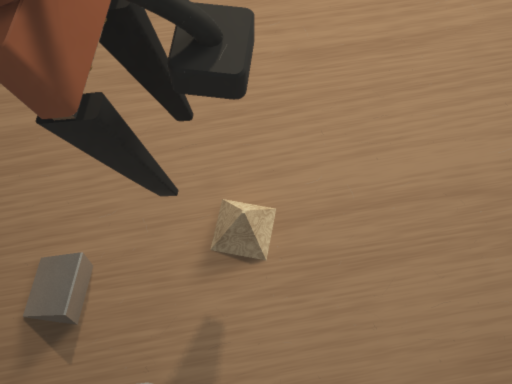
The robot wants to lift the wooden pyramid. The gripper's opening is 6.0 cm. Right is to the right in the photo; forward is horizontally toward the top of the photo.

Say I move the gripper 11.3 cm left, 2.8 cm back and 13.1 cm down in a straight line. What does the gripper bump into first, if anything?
The solid steel wedge
